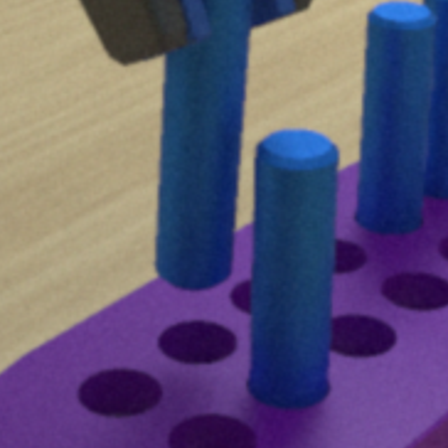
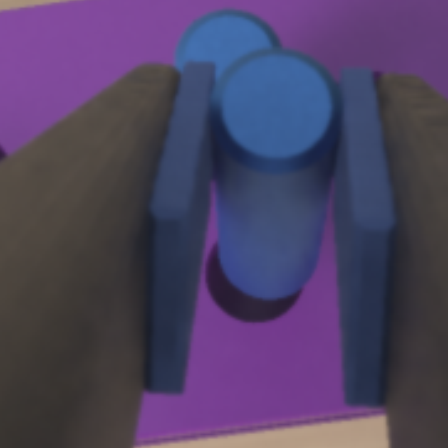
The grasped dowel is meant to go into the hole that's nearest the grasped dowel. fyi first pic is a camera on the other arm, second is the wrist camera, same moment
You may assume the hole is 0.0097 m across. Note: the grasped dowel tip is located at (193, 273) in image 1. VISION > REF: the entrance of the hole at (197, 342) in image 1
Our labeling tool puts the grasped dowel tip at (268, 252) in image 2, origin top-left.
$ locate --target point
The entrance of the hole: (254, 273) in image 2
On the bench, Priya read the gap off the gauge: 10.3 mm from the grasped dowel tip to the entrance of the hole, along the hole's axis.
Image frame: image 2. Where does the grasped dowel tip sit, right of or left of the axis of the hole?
Right
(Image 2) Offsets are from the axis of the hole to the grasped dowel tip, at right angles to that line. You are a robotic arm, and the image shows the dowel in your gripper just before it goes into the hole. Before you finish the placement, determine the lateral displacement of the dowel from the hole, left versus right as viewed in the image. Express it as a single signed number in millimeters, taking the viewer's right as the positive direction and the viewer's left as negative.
+1.3 mm
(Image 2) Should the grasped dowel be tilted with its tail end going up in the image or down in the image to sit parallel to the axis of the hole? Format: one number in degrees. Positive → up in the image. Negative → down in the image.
-5
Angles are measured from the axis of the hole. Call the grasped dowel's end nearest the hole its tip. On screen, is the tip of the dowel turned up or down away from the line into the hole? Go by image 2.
down
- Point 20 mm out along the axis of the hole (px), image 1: (198, 193)
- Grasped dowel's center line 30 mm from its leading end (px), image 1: (207, 40)
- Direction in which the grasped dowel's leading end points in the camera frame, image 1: [-0.06, 0.88, 0.46]
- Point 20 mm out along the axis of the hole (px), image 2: (254, 241)
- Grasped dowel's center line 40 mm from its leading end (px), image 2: (275, 121)
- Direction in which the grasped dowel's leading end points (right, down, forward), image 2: [0.10, 0.33, 0.94]
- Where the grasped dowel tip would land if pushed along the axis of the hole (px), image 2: (268, 267)
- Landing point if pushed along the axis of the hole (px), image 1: (192, 347)
